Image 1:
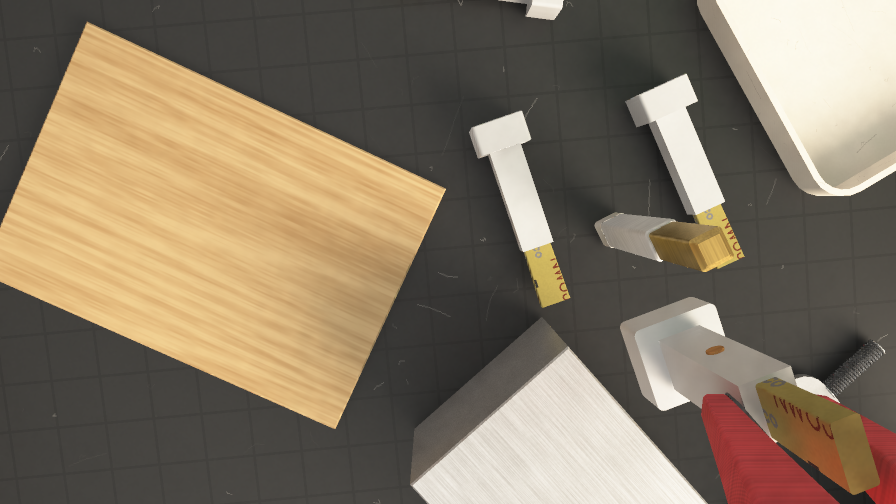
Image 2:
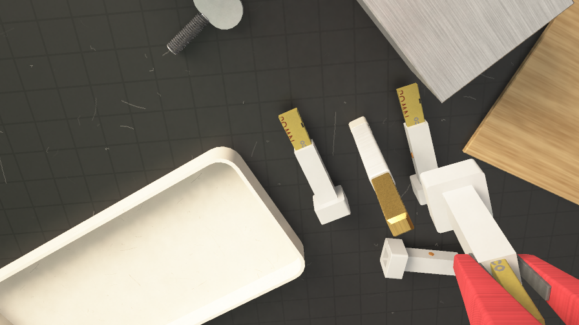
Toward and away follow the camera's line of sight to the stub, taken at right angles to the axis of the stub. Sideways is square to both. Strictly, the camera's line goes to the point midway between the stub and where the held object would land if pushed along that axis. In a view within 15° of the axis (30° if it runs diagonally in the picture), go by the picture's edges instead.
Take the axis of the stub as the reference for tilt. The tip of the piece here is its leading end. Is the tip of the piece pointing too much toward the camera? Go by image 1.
Yes

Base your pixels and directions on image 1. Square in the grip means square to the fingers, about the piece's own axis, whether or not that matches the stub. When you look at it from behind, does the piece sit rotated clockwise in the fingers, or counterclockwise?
counterclockwise

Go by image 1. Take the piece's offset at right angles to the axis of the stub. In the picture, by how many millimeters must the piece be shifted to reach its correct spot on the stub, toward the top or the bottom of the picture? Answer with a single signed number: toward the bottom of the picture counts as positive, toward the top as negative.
-27 mm

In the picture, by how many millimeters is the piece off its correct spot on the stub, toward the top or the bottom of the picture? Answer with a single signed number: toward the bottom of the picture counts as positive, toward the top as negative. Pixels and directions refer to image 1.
+27 mm

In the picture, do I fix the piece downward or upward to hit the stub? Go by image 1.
Fix it upward in the picture.

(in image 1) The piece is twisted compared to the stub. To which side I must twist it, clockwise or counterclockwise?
Counterclockwise

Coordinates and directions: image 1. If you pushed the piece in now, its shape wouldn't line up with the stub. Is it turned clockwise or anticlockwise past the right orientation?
It's turned clockwise past it.

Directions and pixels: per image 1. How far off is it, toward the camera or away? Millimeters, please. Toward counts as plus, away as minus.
+4 mm
